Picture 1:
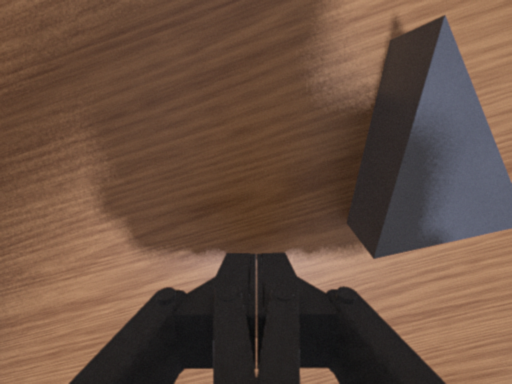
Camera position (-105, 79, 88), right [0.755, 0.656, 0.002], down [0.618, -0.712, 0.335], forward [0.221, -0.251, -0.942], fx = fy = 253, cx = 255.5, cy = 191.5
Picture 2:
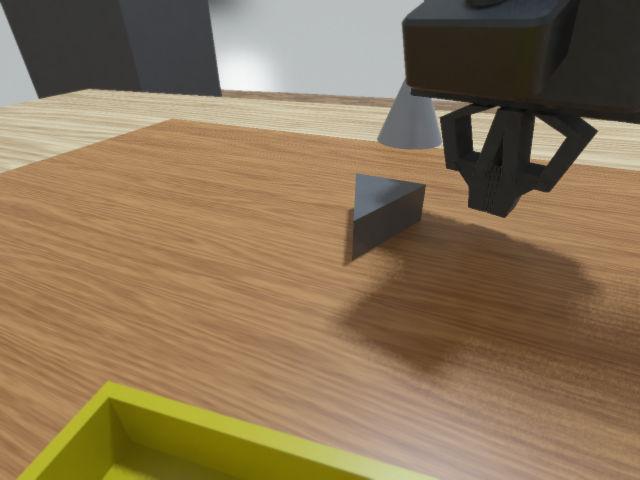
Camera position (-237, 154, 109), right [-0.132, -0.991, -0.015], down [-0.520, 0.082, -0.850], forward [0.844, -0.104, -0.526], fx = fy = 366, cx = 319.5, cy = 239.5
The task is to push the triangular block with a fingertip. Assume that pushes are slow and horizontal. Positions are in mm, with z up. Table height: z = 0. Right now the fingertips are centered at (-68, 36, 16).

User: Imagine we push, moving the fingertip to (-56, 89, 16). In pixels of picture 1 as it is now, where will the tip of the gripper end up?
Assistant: (399, 188)

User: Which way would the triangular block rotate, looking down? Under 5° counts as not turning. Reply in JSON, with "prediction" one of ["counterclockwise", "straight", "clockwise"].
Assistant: {"prediction": "counterclockwise"}

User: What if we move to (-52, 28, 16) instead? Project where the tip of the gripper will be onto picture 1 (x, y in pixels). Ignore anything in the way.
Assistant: (273, 314)

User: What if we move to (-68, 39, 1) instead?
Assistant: (259, 247)

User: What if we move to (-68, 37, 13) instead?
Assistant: (256, 270)

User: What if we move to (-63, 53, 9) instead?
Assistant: (298, 242)
